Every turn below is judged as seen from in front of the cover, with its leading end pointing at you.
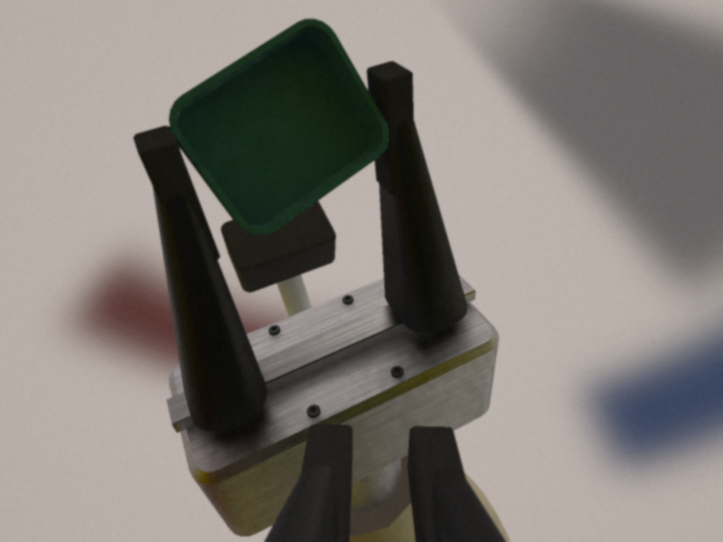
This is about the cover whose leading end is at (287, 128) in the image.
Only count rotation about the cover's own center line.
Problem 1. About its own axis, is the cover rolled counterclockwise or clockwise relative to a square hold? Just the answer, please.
counterclockwise
